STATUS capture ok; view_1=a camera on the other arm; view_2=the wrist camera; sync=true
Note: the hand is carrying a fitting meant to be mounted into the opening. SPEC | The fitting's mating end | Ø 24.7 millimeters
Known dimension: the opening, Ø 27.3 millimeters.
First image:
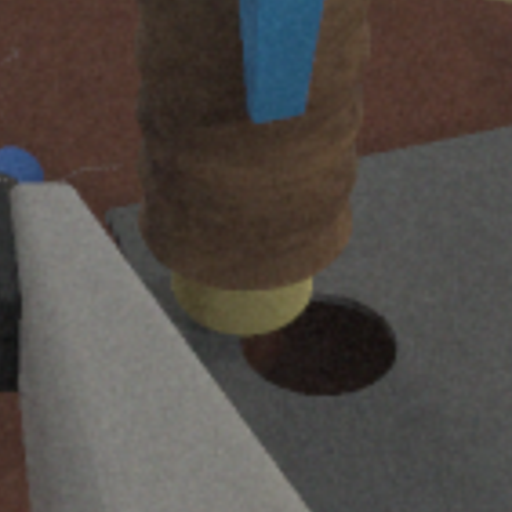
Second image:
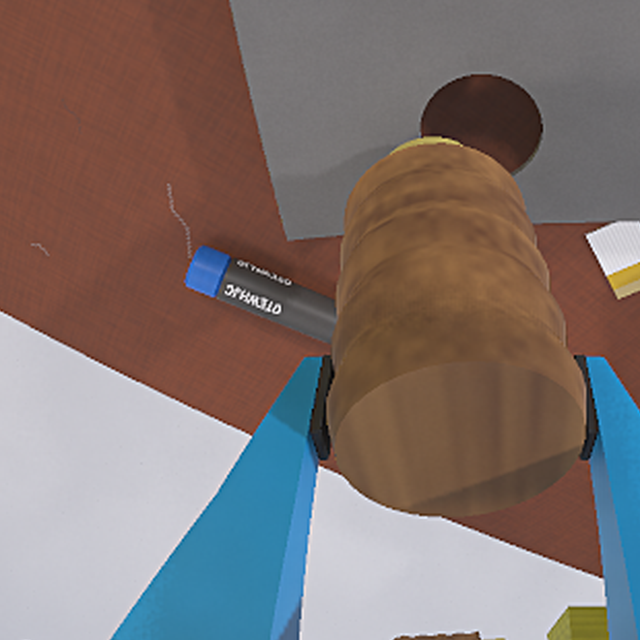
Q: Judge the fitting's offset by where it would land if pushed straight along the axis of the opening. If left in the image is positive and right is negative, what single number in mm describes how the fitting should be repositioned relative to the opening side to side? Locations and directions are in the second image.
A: -11.4 mm

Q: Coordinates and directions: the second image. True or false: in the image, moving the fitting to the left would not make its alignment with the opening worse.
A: False

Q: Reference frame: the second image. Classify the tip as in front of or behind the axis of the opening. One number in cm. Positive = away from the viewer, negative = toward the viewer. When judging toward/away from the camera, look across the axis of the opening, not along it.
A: +1.07

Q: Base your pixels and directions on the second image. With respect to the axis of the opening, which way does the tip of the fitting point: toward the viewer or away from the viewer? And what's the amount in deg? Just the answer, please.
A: 0°

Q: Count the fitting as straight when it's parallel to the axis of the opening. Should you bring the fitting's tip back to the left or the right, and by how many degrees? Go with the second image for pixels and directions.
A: The right, 5°
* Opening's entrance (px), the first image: (317, 342)
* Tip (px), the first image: (241, 288)
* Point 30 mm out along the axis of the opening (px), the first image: (325, 209)
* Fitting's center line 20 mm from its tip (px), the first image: (244, 206)
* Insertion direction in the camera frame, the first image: [0.12, 0.77, 0.62]
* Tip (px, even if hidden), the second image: (430, 184)
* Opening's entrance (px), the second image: (481, 131)
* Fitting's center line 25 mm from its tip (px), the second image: (437, 245)
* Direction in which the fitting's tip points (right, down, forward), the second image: [-0.08, -0.73, 0.67]
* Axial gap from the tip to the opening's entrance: 0.58 cm
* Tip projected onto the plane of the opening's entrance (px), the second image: (431, 173)
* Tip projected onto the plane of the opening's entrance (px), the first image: (241, 312)
